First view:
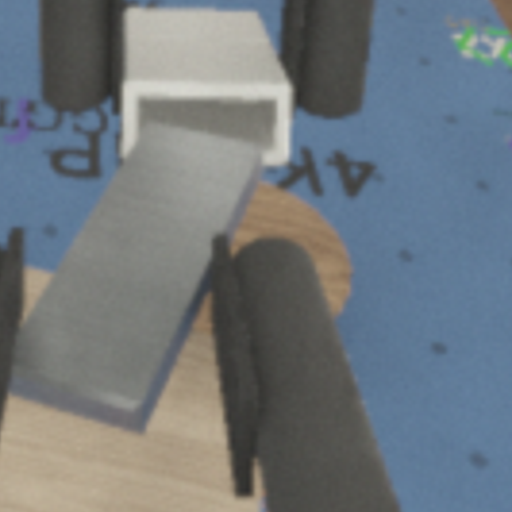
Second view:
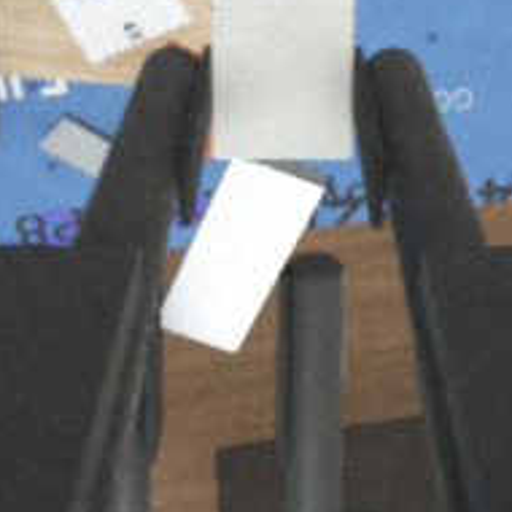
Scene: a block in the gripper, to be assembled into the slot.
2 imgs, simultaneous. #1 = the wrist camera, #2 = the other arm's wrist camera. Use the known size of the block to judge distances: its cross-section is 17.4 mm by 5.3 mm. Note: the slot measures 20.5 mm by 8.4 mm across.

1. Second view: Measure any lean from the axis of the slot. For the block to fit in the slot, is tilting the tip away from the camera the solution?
Yes

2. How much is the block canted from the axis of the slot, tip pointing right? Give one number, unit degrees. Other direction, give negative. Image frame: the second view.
21

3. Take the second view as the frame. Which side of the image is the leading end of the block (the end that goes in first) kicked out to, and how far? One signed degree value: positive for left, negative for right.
-21°

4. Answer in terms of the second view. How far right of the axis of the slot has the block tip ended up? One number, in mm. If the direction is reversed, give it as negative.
-0.1

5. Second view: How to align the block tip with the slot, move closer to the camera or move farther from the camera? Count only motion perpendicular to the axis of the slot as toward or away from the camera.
Closer

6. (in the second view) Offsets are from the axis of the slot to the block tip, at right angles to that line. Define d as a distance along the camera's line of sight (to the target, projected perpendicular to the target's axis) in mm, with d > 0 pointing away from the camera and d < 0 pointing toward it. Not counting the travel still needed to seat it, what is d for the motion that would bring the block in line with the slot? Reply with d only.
-2.0

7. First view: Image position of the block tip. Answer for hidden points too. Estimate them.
(206, 144)

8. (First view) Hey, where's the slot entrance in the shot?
(206, 123)

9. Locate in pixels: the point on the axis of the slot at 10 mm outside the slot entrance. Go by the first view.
(210, 146)

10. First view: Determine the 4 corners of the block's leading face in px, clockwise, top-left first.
(155, 123), (259, 145), (259, 165), (155, 143)

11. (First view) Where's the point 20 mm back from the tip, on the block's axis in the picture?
(158, 235)

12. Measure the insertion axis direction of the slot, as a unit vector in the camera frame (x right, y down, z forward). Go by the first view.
[0.00, -0.23, 0.97]

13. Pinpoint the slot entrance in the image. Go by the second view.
(282, 145)

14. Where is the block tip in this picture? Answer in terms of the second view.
(281, 160)

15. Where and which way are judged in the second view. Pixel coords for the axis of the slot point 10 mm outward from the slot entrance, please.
(281, 198)

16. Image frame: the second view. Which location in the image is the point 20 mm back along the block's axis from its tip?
(243, 234)

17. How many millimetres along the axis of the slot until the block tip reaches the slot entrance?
3.6 mm

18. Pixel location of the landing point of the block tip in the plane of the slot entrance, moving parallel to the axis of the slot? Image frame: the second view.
(281, 141)

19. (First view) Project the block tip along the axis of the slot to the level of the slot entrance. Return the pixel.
(205, 136)

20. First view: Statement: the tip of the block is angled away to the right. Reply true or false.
true

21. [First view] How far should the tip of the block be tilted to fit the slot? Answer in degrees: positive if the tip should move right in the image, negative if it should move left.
-25°
